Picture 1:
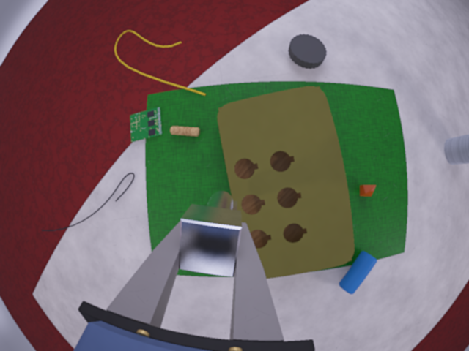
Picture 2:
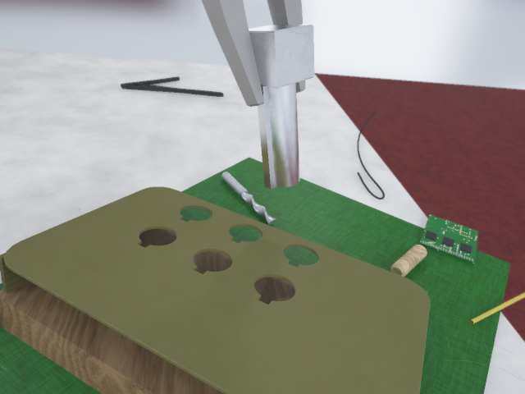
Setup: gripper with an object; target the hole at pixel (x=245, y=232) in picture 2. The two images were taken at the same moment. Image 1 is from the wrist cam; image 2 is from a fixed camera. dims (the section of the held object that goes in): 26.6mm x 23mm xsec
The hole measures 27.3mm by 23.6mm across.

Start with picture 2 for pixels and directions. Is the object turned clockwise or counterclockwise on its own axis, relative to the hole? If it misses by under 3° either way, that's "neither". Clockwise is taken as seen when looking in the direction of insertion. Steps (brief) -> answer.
Across its tip, its midline runs from (271, 176) to (295, 184)
Matched to the hole, that would run from (268, 178) to (298, 182)
So it's rolled about 19° clockwise
So: Clockwise

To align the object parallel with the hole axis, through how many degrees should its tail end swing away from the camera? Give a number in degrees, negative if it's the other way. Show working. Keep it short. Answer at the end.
If it were straight, the object would be seen about 68° from end-on
It's seen about 64° from end-on
Its tail end leans 68 - 64 = 4° towards the camera, so its tip points away from the camera
So: +4

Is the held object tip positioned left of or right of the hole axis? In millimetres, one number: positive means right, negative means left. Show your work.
Tip at (283, 180), hole at (245, 232)
Gap along the axis ≈ 36.0 mm
Pushed straight in, it lands at (274, 225)
Its miss has a component of 26.8 px right
Scale that way ≈ 1.41 px/mm
Offset = 26.8 / 1.41 = 19.0 mm
So: +19.0

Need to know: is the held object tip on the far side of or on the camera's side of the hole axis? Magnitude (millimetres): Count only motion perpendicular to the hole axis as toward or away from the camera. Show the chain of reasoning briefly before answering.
Tip at (283, 180), hole at (245, 232)
Gap along the axis ≈ 36.0 mm
Pushed straight in, it lands at (274, 225)
Its miss has a component of 12.1 px away from the camera
Scale that way ≈ 0.69 px/mm
Offset = 12.1 / 0.69 = 17.5 mm
So: Far side, 17.5 mm

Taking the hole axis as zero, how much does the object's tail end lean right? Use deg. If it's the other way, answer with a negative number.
-13

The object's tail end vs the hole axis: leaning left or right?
Left
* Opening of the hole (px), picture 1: (251, 204)
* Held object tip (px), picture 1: (221, 202)
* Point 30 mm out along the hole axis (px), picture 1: (247, 208)
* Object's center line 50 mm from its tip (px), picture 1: (216, 220)
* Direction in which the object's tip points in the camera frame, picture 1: [0.02, -0.15, 0.99]
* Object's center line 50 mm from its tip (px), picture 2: (278, 108)
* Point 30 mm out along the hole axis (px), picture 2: (252, 193)
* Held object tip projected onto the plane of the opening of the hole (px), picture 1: (229, 198)
